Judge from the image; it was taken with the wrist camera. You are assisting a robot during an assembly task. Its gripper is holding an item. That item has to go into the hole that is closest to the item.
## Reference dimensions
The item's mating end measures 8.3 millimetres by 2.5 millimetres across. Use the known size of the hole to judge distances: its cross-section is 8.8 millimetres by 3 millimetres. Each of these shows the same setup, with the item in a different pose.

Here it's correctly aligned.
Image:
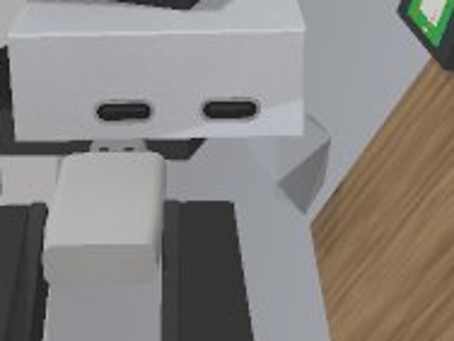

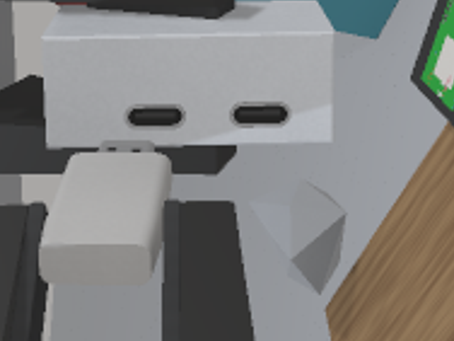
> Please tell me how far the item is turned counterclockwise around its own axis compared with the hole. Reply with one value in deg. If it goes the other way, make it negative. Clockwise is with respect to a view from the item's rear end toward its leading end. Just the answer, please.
0
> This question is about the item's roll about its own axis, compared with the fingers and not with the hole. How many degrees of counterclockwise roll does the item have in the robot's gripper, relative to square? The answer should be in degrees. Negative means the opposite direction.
0
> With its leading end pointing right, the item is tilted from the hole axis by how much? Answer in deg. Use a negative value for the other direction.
3
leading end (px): (127, 146)

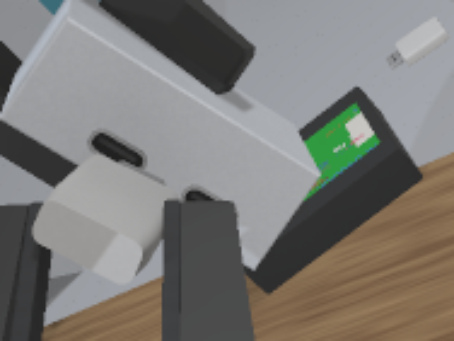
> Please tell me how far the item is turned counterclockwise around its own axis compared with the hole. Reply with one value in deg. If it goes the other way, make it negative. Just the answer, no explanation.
11
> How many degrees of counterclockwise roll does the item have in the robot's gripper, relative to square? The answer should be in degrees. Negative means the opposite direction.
-24
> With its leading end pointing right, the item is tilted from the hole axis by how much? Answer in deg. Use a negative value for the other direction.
14
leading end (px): (140, 177)

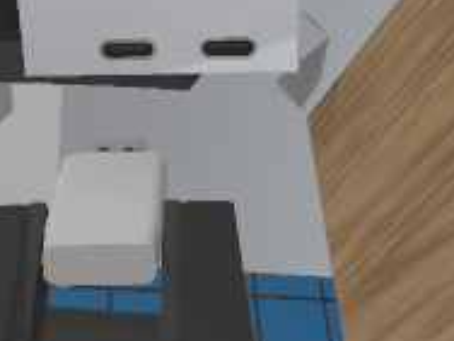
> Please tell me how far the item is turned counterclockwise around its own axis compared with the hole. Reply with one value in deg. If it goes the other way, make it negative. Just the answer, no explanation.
0
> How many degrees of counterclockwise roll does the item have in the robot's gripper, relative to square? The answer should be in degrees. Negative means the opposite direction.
0
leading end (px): (118, 146)

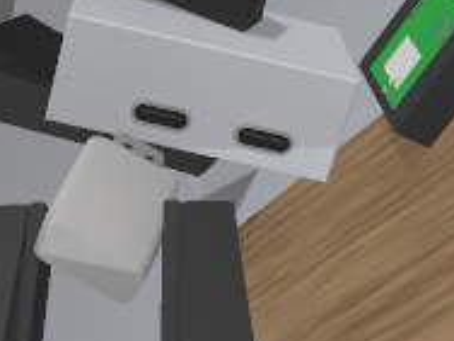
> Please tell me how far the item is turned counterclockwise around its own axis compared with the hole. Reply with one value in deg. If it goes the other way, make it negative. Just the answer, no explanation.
-13
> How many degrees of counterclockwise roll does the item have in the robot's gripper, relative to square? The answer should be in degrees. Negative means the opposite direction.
-29
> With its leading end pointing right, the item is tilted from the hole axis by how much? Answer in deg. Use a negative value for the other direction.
9
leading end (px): (139, 147)

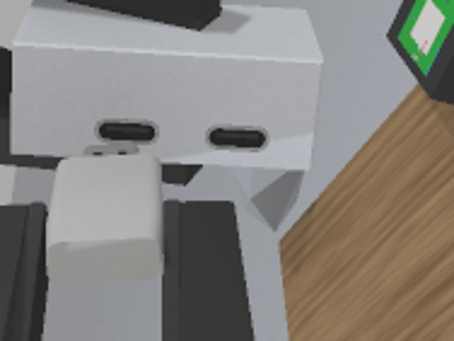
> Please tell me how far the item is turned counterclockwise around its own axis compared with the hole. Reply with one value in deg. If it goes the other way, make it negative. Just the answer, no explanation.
5
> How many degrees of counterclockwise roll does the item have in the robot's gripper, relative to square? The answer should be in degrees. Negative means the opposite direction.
0
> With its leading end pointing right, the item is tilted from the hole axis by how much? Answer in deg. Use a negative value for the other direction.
-3
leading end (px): (111, 151)
